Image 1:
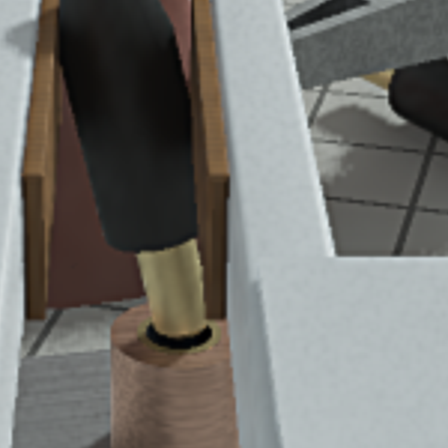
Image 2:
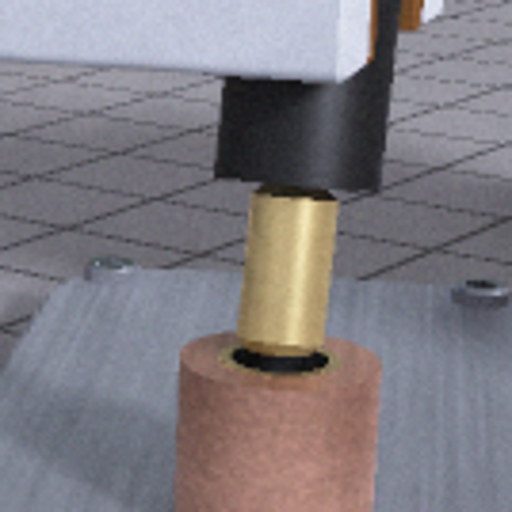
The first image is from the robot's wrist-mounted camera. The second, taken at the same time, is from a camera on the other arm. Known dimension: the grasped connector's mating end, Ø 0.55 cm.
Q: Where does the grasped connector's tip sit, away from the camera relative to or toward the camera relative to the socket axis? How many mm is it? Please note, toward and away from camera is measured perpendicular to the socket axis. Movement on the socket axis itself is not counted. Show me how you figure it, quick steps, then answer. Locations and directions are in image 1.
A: Image 1: lower end at [185, 327], socket at [179, 332]
Image 2: lower end at [278, 353], socket at [279, 358]
Let g be the gap along the axis, d the offset away from image 1's camera, and s the offset to the right in image 1
s ≈ 0.6 mm
In image 1 it looks 0.5 mm out along the axis: 0.87 g + 0.5 d = 0.5
In image 2 it looks -0.1 mm across the axis (right is positive): 0.96 d - 0.28 s = -0.1
Solving: g = 0.5 mm, d = 0.1 mm
=> away, 0.1 mm

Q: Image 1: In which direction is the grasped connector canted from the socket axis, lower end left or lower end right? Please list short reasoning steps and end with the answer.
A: Lower end at [185, 327]
30 mm back along its center line: [113, 34]
If it were straight, that would be at [189, 26]
The difference has a component of 75.4 px left
At about 11.45 px/mm, that's 75.4 / 11.45 = 6.6 mm
Its back end leans asin(6.6 / 30) = 13° that way, so its lower end points right
=> right

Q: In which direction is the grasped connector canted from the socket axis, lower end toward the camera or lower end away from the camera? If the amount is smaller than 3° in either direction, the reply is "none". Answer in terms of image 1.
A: none
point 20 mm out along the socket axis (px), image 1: [181, 137]
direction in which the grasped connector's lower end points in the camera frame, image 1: [0.22, 0.90, 0.37]
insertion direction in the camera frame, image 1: [0.00, 0.92, 0.38]
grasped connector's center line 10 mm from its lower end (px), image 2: [294, 200]
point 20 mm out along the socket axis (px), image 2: [294, 56]
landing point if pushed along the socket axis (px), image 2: [277, 361]
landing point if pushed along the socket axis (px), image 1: [185, 332]

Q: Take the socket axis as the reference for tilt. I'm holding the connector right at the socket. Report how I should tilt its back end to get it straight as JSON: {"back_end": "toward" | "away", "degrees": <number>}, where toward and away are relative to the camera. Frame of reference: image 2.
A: {"back_end": "toward", "degrees": 12}

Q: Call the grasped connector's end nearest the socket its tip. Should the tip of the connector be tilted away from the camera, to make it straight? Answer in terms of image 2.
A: Yes

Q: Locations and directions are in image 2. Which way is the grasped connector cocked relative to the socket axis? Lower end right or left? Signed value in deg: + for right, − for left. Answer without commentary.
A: -3
